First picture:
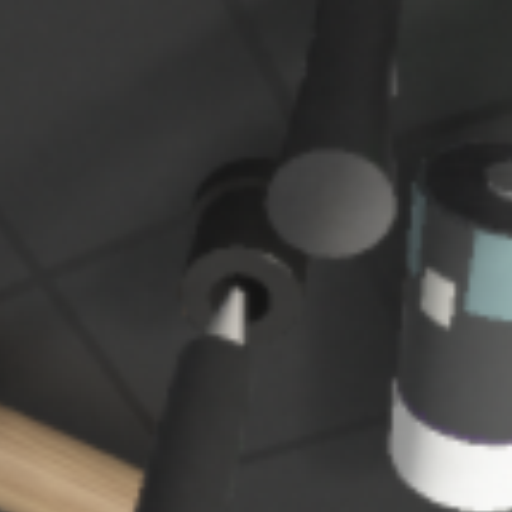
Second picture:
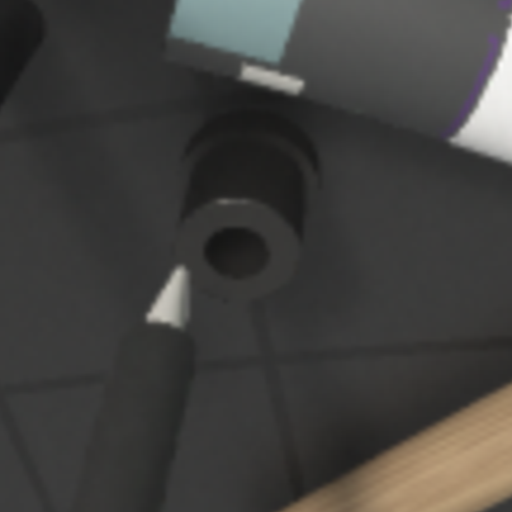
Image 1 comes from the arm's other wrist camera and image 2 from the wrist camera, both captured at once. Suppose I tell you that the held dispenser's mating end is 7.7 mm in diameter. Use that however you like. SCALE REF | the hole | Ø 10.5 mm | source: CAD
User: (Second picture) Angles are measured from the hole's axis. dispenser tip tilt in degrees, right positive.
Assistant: 2

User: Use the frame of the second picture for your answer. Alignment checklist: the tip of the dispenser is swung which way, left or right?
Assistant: right

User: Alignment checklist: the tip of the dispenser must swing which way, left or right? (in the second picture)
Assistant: left

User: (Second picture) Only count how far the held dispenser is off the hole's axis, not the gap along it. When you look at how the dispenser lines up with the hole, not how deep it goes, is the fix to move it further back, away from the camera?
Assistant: Yes

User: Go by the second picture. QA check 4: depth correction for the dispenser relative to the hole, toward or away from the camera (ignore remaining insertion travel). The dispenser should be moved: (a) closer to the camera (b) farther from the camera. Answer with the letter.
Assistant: b

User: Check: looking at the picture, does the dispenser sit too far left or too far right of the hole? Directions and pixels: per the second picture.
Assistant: Too far left

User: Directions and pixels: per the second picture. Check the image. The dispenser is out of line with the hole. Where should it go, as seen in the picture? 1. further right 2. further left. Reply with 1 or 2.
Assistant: 1

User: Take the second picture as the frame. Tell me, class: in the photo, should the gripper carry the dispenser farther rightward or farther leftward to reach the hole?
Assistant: It should carry it farther rightward.
